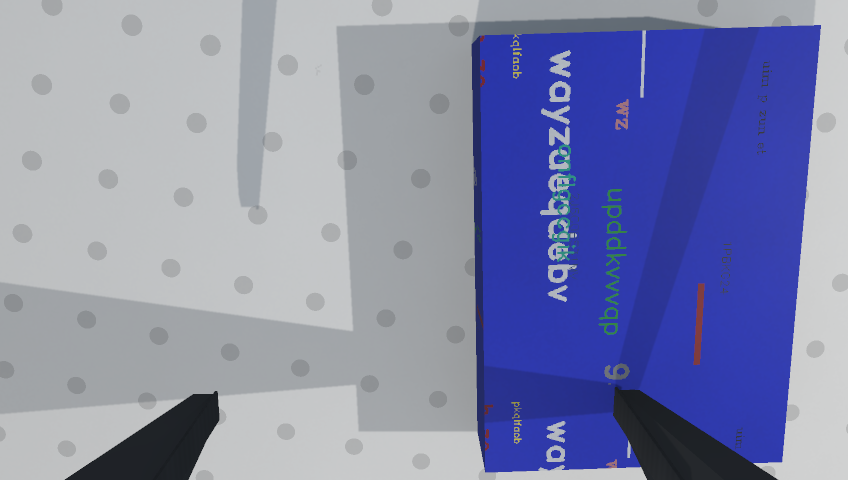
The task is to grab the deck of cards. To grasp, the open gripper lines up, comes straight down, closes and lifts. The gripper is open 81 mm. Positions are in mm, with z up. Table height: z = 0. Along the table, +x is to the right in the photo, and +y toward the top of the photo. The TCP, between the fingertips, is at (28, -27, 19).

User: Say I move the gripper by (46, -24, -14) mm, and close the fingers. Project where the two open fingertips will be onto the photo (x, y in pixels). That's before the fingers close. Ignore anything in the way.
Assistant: (439, 473) and (784, 469)

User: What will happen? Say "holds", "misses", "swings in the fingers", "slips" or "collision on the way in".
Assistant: misses

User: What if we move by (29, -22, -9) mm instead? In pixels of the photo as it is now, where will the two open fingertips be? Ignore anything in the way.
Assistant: (366, 478) and (722, 474)

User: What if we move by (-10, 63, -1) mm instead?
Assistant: (147, 88) and (579, 86)

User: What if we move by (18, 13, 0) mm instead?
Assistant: (304, 345) and (705, 342)
